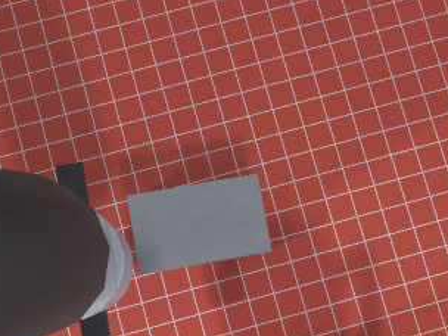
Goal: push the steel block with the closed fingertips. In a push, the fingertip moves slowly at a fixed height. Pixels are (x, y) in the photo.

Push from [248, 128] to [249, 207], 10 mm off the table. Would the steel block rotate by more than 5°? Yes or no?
Yes
